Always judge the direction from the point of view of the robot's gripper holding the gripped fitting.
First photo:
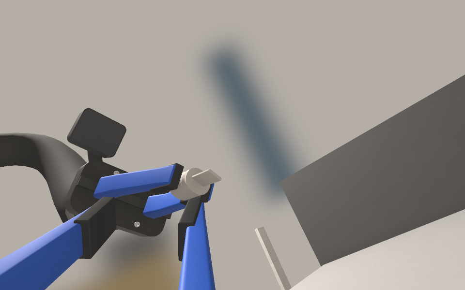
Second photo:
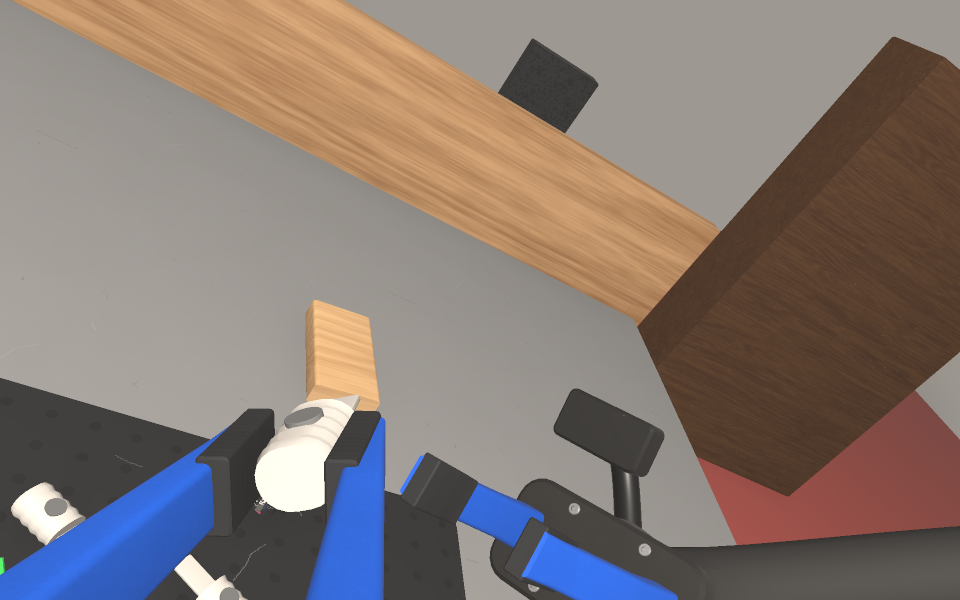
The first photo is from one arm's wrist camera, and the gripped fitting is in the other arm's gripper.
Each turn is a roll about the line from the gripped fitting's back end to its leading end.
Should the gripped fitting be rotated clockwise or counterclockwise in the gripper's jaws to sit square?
clockwise
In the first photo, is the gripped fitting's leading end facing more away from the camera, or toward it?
toward
